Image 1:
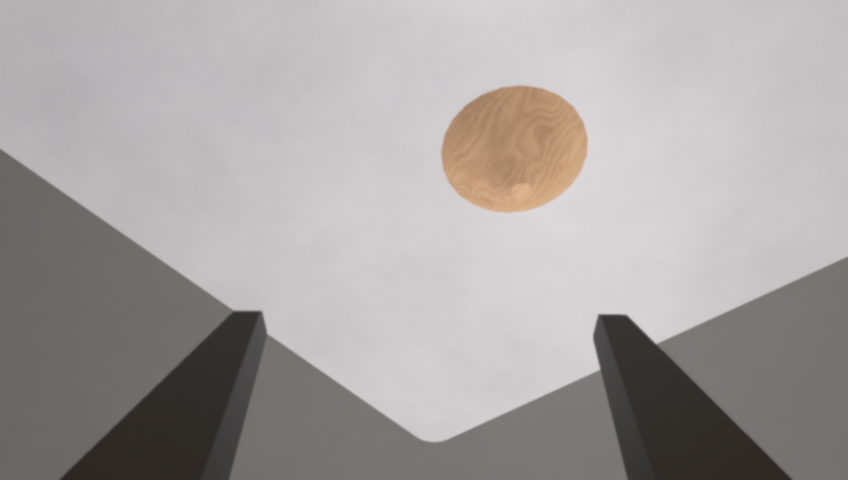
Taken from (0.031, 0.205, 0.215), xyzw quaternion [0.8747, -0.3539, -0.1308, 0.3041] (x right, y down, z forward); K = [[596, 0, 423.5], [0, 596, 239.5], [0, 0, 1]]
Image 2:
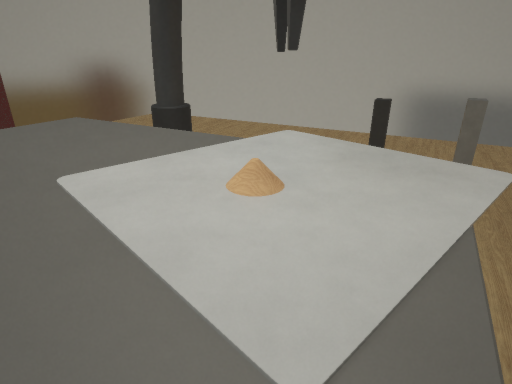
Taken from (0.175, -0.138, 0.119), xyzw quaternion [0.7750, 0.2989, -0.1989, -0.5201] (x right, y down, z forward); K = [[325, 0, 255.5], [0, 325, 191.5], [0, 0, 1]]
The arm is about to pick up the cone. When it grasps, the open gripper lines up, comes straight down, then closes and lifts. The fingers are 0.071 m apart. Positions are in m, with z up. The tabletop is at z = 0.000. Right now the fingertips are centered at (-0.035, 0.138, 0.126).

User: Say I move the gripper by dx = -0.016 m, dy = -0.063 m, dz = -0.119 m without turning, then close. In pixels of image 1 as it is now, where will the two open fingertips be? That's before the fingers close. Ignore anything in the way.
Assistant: (423, 210) and (589, 211)

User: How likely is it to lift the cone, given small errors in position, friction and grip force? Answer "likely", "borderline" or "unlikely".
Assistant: unlikely

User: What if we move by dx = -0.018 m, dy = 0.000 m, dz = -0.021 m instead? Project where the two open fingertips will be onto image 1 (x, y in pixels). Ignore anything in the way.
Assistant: (241, 294) and (518, 297)

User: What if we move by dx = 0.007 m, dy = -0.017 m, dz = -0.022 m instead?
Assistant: (356, 276) and (640, 279)
